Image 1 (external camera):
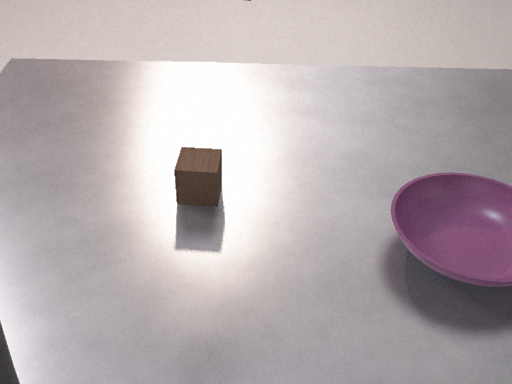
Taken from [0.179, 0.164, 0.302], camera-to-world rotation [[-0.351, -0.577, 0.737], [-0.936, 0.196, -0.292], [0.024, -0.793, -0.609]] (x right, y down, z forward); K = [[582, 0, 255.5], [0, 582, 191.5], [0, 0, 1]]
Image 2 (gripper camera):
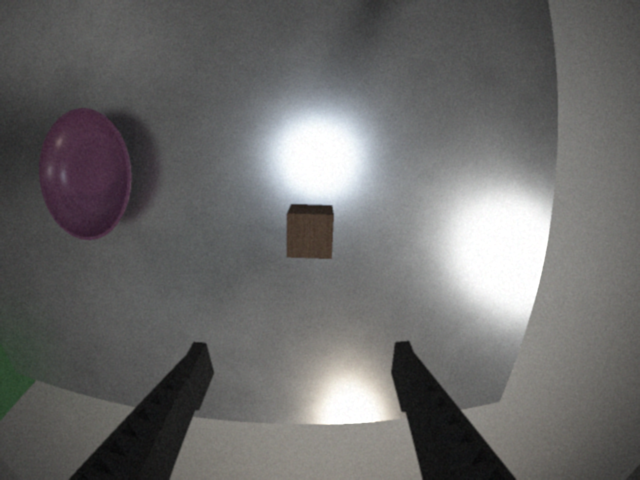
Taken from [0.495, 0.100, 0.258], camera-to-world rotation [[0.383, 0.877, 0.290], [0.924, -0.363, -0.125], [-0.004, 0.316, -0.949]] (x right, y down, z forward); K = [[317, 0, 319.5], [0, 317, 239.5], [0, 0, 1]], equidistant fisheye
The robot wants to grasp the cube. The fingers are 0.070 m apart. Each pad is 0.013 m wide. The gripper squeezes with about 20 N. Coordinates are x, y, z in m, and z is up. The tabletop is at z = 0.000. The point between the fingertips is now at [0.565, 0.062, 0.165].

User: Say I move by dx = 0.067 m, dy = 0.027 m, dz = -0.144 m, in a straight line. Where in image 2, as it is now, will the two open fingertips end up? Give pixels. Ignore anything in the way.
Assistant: [330, 298] and [410, 295]

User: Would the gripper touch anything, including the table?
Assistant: No.
